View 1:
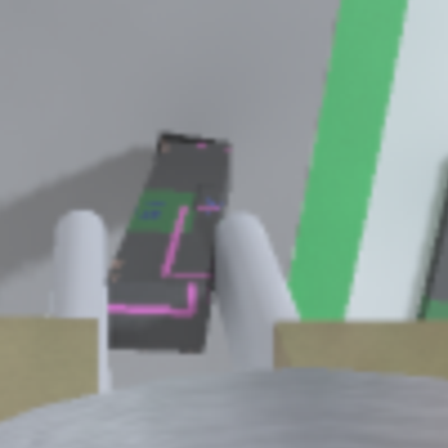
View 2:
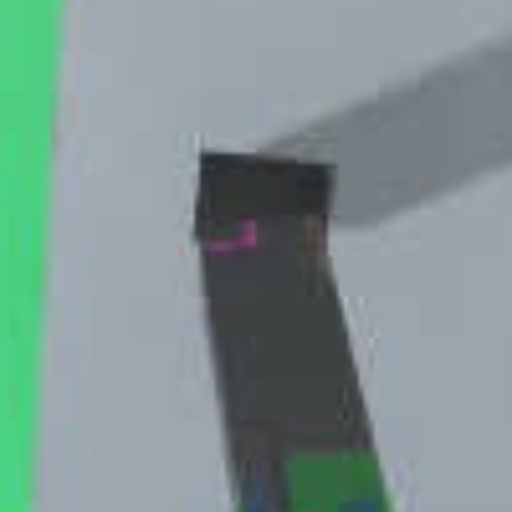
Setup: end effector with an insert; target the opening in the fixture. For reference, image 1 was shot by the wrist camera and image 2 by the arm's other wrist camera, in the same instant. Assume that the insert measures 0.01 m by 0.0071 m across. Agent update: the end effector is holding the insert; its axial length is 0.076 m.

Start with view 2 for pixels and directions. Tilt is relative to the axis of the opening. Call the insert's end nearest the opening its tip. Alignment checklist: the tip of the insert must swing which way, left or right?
right
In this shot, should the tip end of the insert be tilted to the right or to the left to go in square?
It should be tilted to the right.
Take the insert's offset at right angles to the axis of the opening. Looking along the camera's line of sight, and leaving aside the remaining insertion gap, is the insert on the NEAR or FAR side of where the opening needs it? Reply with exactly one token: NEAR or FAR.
FAR
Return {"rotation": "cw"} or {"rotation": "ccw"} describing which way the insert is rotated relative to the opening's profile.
{"rotation": "ccw"}
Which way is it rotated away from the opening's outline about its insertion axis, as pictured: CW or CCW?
CCW
